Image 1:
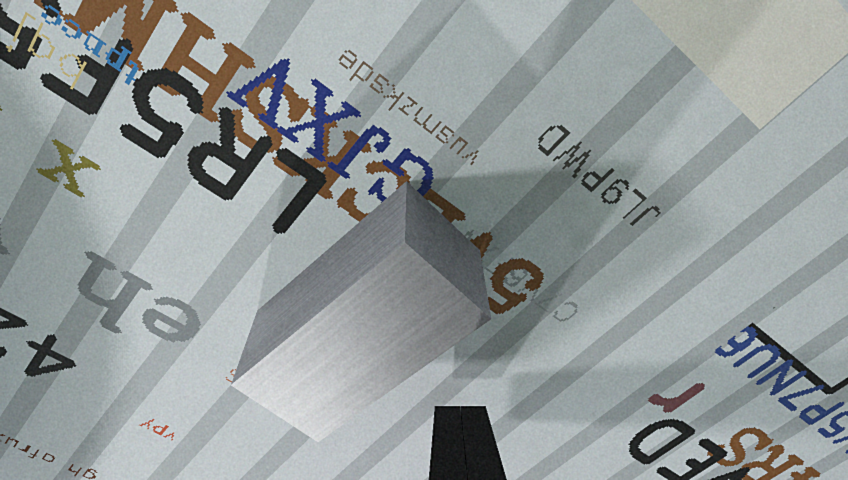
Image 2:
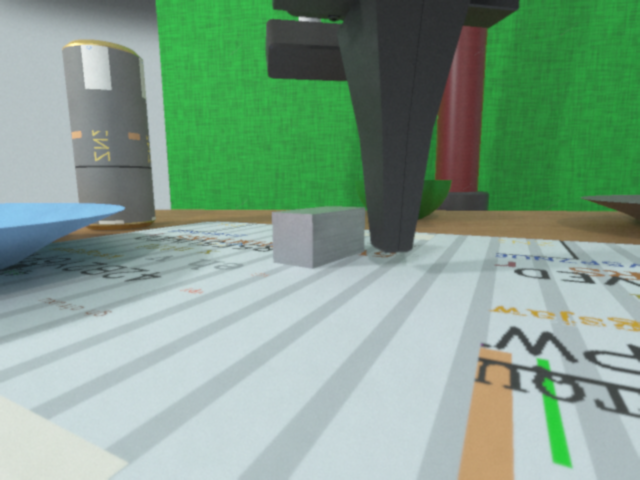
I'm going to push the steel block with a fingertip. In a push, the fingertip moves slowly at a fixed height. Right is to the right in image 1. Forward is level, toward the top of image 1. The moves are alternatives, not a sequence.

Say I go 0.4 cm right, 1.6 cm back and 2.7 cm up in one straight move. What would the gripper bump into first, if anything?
Nothing

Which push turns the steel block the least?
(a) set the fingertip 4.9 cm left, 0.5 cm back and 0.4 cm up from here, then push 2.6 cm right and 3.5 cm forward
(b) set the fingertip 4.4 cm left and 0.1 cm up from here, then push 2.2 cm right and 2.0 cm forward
(a)

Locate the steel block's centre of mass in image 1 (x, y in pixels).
[361, 314]

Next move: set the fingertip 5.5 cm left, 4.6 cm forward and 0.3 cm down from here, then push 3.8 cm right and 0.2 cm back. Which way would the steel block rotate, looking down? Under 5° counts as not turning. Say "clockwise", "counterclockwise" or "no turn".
clockwise

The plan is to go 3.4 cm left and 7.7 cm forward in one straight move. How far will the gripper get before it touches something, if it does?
About 1.8 cm

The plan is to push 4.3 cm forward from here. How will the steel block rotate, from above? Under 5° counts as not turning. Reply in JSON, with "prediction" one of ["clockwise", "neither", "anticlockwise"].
{"prediction": "anticlockwise"}

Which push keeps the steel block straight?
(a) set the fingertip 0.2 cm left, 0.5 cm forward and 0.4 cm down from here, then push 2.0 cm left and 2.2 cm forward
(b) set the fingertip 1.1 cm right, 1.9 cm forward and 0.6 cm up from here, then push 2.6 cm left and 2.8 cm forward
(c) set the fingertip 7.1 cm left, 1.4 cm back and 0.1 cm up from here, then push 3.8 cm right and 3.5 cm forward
(c)

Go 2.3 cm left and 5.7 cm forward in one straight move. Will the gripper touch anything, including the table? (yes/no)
yes

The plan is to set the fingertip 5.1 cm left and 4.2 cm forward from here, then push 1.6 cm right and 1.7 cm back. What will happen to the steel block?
It slides, and turns counterclockwise by about 30° (seen from above).

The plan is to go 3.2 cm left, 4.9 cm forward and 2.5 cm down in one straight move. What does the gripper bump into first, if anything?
The steel block

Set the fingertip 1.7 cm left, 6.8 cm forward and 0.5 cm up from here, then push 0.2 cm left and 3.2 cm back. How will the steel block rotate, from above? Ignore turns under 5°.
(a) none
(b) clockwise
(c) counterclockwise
b

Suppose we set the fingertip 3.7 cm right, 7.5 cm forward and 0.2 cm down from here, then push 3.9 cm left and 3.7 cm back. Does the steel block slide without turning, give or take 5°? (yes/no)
no

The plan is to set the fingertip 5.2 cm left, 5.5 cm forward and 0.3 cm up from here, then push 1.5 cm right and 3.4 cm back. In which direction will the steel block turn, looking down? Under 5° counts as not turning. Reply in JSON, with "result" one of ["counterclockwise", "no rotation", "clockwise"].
{"result": "counterclockwise"}
